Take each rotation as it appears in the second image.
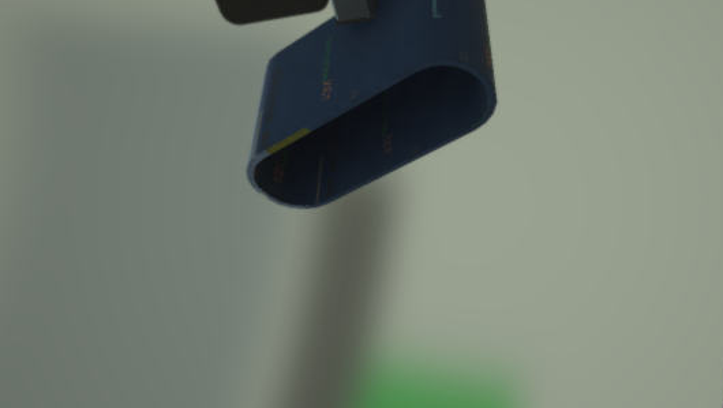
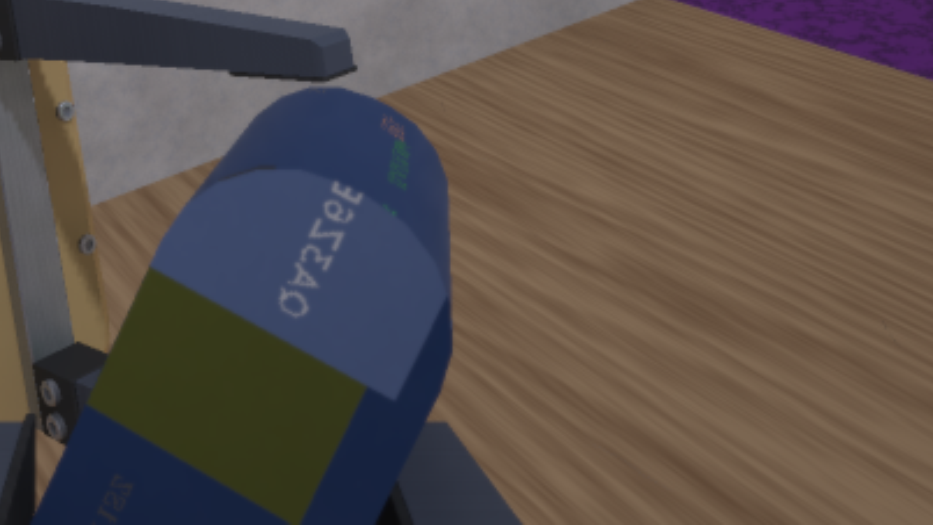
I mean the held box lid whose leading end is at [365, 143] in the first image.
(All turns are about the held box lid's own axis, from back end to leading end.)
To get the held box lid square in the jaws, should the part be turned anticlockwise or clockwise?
anticlockwise

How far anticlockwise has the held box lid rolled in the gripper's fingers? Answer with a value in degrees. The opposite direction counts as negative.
-25
